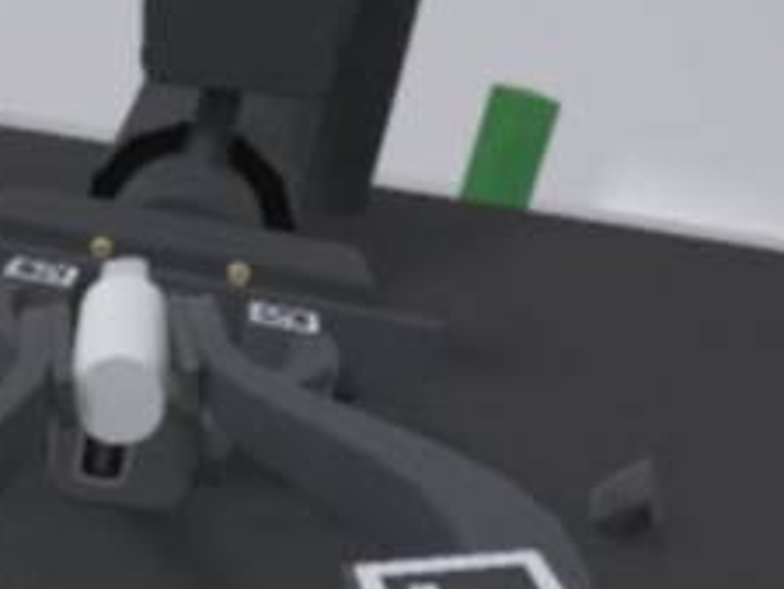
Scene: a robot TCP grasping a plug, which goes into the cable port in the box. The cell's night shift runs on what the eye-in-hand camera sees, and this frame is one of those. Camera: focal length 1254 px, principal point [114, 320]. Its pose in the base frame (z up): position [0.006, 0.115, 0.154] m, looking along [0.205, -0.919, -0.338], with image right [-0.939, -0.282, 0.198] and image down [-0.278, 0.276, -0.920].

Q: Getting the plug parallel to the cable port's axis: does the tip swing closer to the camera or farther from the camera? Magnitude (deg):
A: Farther, 3°

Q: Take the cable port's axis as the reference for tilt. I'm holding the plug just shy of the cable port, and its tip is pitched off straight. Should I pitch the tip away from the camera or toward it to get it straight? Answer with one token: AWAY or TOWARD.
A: AWAY

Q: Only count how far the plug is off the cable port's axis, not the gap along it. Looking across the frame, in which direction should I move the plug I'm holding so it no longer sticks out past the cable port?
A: To the left.

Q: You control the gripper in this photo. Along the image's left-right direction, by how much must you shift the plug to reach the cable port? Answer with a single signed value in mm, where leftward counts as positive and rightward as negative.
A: +7.1 mm

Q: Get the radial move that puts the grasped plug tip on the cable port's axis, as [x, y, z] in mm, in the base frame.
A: [-2.9, 1.1, -27.8]

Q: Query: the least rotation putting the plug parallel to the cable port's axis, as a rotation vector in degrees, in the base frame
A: [5, 1, 4]

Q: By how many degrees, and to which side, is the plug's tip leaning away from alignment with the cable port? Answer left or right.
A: 5 degrees, right

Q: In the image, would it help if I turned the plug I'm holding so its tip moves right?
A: No

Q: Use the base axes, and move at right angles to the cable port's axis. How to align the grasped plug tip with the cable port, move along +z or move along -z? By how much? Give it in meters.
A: -z, 0.0278 m

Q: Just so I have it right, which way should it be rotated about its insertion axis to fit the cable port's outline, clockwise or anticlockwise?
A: Clockwise

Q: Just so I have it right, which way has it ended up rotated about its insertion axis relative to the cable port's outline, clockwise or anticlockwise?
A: Anticlockwise

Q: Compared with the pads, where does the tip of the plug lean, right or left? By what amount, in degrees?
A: Right, 5°

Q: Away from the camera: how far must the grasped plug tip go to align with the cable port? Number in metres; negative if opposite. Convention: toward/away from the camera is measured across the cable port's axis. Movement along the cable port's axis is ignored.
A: 0.0271

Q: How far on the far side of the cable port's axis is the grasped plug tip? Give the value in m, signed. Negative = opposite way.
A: -0.0271
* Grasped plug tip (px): [126, 293]
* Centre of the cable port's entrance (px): [105, 447]
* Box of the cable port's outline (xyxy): [78, 414, 131, 480]
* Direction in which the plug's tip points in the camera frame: [0.03, -0.35, 0.94]
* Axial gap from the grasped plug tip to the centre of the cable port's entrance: 0.0062 m
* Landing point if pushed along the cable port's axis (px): [124, 282]
